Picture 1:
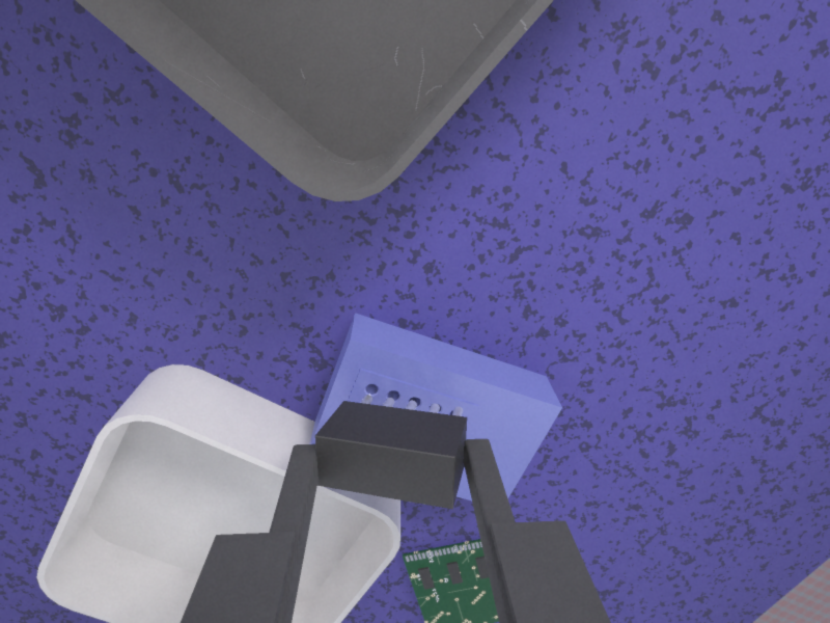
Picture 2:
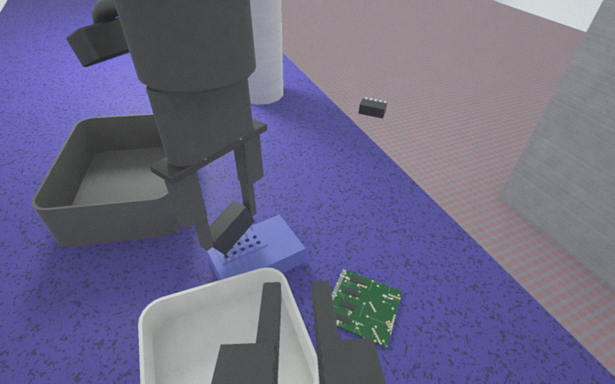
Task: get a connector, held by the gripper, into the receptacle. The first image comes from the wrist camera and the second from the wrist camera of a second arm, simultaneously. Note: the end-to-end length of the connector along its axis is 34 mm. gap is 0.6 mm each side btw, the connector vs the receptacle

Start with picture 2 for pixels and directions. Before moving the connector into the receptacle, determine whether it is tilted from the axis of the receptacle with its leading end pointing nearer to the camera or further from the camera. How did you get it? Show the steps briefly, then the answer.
Leading end at (239, 240)
30 mm back along its center line: (226, 223)
If it were straight, that would be at (235, 218)
The difference has a component of 1.7 px nearer to the camera
At about 0.81 px/mm, that's 1.7 / 0.81 = 2.1 mm
Its rear end leans asin(2.1 / 30) = 4° that way, so its leading end points further from the camera
Answer: further

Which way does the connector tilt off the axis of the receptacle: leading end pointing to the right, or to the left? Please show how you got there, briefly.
Leading end at (239, 240)
30 mm back along its center line: (226, 223)
If it were straight, that would be at (235, 218)
The difference has a component of 10.1 px to the left
At about 1.17 px/mm, that's 10.1 / 1.17 = 8.6 mm
Its rear end leans asin(8.6 / 30) = 17° that way, so its leading end points to the right
Answer: right

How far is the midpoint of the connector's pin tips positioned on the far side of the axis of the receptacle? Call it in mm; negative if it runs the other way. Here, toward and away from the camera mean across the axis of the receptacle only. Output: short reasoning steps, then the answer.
Picture 2: leading end at (239, 240), receptacle at (241, 246)
Picture 1: leading end at (412, 414), receptacle at (410, 411)
Let g be the gap along the axis, d the offset away from picture 2's camera, and s the offset to the right in picture 2
s ≈ -1.1 mm
In picture 2 it looks 5.3 mm out along the axis: 0.64 g + 0.77 d = 5.3
In picture 1 it looks 1.1 mm out along the axis: 0.58 g - 0.62 d + 0.52 s = 1.1
Solving: g = 5.4 mm, d = 2.4 mm
Answer: 2.4

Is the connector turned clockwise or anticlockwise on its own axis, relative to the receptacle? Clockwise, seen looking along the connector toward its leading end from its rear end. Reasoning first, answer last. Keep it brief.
Across its leading end, its midline runs from (226, 255) to (251, 226)
Matched to the receptacle, that would run from (222, 251) to (254, 230)
So it's rolled about 21° anticlockwise
Answer: anticlockwise

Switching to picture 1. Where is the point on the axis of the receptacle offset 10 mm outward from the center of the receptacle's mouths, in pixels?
(411, 429)

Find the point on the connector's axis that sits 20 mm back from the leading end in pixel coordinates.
(396, 445)

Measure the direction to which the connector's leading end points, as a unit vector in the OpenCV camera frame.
[0.24, -0.28, 0.93]

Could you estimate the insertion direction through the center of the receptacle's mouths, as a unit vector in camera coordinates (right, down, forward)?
[-0.03, -0.41, 0.91]

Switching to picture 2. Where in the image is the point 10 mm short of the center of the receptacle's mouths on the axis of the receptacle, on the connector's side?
(240, 239)

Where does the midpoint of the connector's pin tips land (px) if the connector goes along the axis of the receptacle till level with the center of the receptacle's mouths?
(239, 244)

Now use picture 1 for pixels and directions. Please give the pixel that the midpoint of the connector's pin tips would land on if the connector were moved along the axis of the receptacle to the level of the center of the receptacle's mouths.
(411, 405)
